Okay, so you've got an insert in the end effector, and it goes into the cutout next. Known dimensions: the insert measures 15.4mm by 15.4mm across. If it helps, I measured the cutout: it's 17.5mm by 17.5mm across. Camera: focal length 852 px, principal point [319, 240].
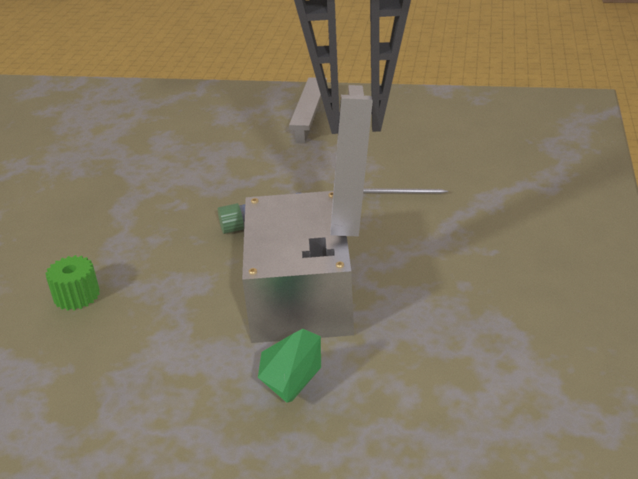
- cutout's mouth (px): [317, 247]
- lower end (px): [344, 227]
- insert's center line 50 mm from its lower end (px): [351, 148]
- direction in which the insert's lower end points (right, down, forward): [-0.06, 0.81, 0.58]
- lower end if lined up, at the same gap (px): [317, 242]
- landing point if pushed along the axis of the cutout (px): [344, 232]
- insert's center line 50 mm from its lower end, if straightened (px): [340, 148]

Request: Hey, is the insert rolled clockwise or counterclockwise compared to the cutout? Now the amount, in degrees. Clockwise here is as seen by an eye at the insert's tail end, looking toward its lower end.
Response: clockwise, 2 deg

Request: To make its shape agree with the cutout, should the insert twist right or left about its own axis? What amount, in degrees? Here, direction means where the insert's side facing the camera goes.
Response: right, 2 deg

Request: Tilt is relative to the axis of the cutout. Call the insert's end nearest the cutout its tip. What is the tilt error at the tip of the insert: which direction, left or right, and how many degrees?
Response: Left, 7°

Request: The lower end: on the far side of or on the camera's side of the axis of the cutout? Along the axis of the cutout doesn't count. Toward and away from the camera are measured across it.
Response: far side

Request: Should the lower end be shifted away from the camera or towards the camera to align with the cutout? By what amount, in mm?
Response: towards, 12.0 mm
